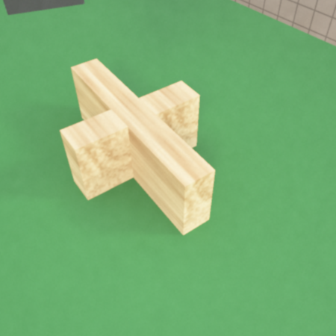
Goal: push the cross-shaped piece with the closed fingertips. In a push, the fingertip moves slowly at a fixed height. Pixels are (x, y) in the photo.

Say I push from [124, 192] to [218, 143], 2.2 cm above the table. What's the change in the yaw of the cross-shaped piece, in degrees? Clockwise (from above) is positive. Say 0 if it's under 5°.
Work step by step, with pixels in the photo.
In the photo, it goes mostly right.
The center of mass is at [135, 138]. Projected to the push's height, it's at [135, 129].
The push's line passes below the center of mass.
Pushing right, below the center of mass, turns it counterclockwise.
Answer: -46
